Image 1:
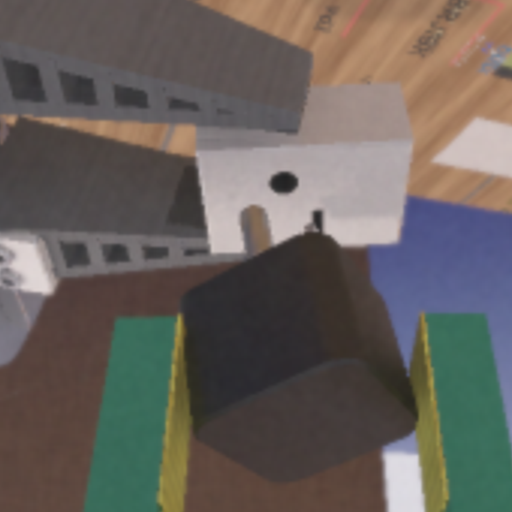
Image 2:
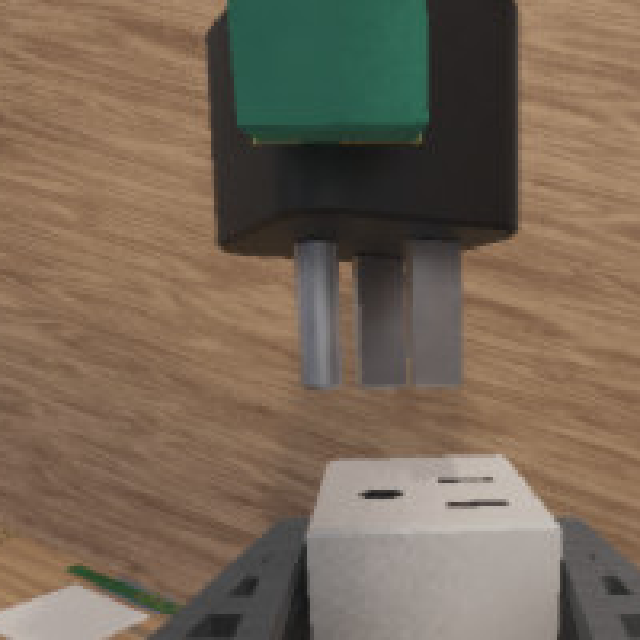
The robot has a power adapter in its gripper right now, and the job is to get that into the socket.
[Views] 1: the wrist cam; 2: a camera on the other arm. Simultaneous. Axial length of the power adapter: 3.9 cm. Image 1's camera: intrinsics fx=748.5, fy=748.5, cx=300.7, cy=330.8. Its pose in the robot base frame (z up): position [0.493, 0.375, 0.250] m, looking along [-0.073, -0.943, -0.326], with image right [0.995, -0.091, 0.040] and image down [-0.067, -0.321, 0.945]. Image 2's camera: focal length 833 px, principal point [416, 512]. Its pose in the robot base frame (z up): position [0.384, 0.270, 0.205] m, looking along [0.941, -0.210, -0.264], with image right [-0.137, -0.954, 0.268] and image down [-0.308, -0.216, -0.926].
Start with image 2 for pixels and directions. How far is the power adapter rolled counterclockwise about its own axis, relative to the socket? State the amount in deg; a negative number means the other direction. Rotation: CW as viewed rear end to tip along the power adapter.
28
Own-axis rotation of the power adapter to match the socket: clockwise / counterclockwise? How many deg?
clockwise, 28°
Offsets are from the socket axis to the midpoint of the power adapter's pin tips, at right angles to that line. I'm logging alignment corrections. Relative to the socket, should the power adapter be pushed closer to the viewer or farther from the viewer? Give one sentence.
It should be pushed farther from the viewer.
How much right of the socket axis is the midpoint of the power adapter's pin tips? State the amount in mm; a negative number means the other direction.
-6.9
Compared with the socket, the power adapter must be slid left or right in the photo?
Right
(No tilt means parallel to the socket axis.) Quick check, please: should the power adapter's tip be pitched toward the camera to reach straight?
No
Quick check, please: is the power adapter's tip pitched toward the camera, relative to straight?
Yes
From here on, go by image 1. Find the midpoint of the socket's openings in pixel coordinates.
[284, 206]
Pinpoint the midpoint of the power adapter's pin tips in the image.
[270, 232]
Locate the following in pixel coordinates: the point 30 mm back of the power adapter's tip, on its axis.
[301, 377]
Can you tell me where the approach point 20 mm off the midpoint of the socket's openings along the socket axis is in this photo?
[291, 287]
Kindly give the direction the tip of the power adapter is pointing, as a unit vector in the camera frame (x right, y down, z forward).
[-0.18, -0.80, 0.57]
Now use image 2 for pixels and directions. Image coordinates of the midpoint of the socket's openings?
[429, 492]
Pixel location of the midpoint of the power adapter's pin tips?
[368, 388]
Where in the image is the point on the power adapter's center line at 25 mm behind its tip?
[361, 159]
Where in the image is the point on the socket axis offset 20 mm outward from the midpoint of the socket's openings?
[426, 325]
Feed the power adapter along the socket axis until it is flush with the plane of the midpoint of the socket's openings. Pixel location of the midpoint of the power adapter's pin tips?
[372, 500]
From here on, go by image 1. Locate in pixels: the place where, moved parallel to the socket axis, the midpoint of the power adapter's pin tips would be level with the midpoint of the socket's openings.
[266, 179]
